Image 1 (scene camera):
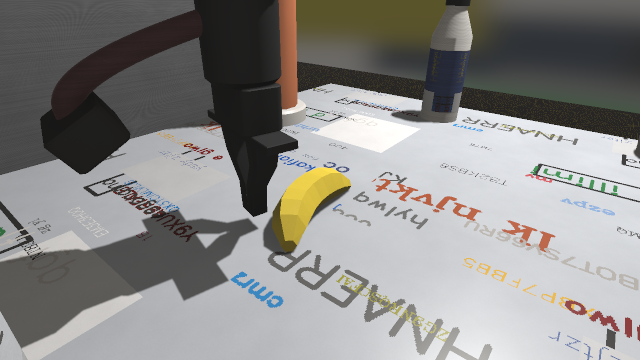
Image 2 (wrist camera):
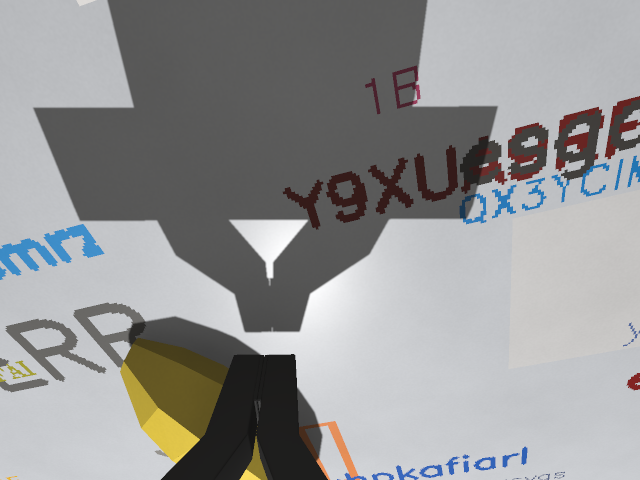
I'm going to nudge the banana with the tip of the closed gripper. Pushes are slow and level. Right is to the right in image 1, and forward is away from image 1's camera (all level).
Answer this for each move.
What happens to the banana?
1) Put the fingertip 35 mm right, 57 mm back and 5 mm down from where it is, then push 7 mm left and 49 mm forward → It slides, and turns clockwise by about 25° (seen from above).
